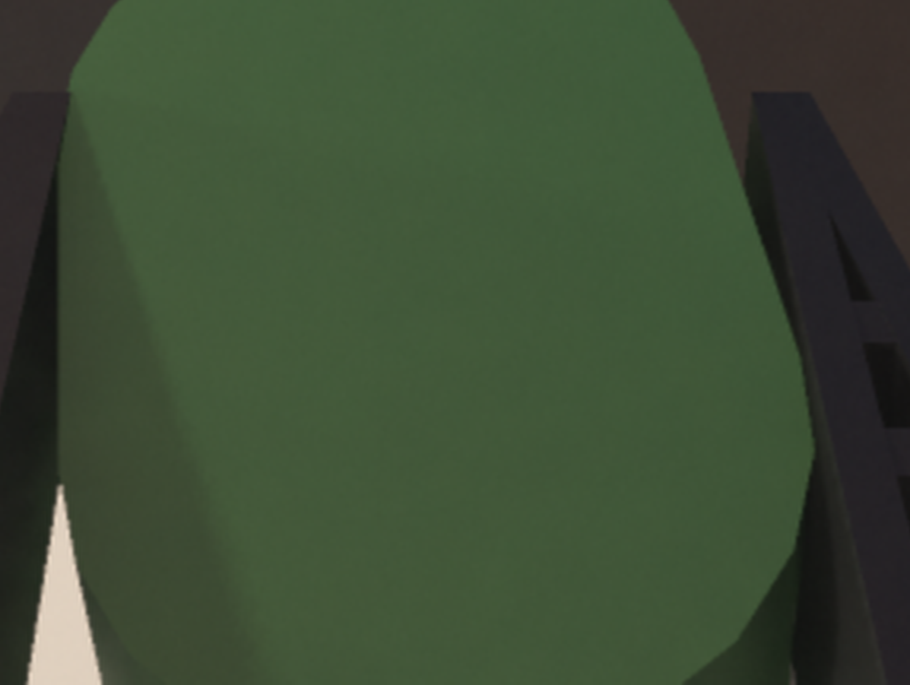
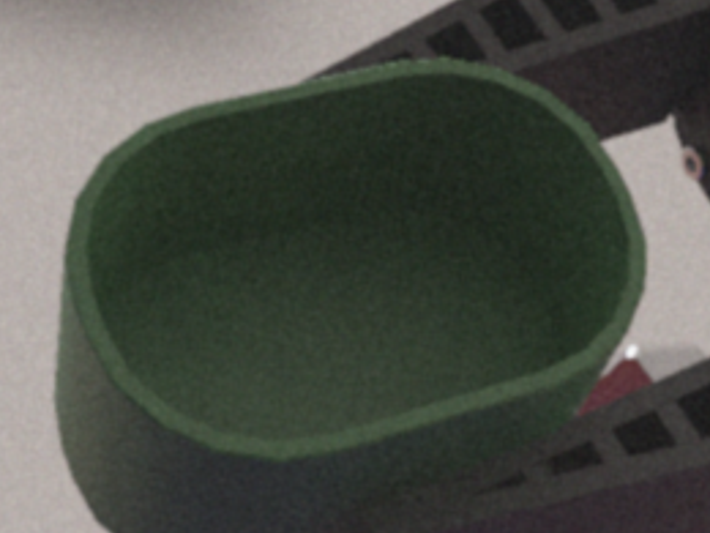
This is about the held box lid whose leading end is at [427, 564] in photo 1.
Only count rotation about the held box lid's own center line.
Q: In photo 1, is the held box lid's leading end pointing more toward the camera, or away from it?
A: away
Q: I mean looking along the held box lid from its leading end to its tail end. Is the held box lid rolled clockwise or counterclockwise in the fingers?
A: clockwise
